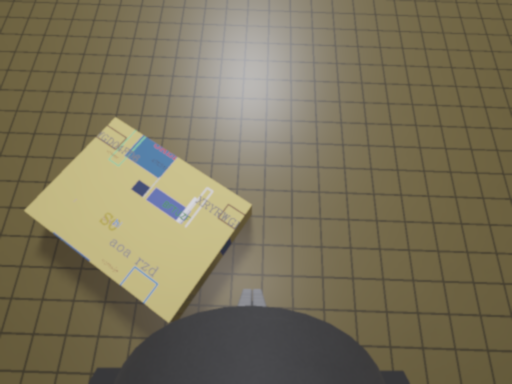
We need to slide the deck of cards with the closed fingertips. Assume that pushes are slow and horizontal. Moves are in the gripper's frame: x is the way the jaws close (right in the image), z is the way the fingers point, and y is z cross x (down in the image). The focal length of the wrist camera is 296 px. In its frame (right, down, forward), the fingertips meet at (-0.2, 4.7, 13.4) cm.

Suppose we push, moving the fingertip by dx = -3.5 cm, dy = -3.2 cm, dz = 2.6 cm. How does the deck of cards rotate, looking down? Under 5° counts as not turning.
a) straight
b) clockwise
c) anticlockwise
c
